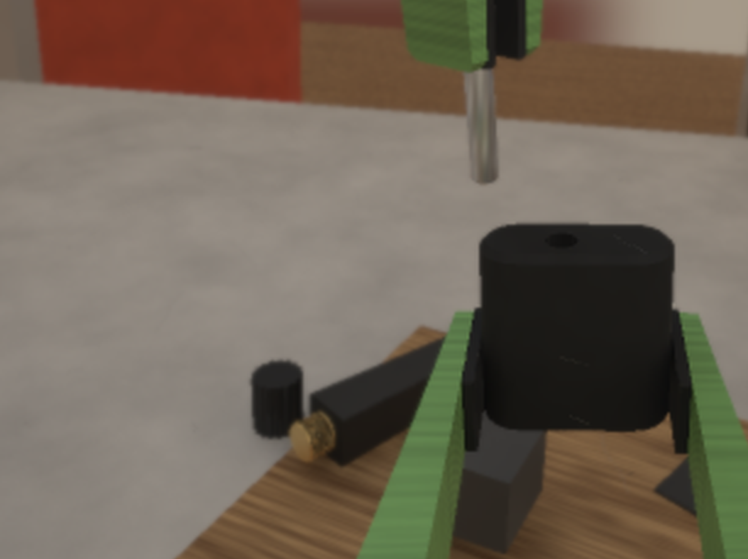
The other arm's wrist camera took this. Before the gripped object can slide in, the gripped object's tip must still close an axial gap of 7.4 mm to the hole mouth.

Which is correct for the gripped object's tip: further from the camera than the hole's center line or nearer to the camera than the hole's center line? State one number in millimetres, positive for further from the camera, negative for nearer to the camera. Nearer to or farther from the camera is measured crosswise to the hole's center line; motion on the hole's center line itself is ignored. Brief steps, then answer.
Tip at (485, 179), hole at (561, 240)
Gap along the axis ≈ 7.4 mm
Pushed straight in, it lands at (486, 215)
Its miss has a component of 26.7 px further from the camera
Scale that way ≈ 2.37 px/mm
Offset = 26.7 / 2.37 = 11.3 mm
Answer: 11.3
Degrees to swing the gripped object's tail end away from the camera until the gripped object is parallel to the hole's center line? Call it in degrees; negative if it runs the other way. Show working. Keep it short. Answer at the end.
Tip at (485, 179)
10 mm back along its center line: (482, 129)
If it were straight, that would be at (483, 128)
The difference has a component of 0.6 px nearer to the camera
At about 1.81 px/mm, that's 0.6 / 1.81 = 0.3 mm
Its tail end leans asin(0.3 / 10) = 2° that way, so its tip points further from the camera
Answer: 2
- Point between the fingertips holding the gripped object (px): (475, 57)
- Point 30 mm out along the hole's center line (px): (561, 77)
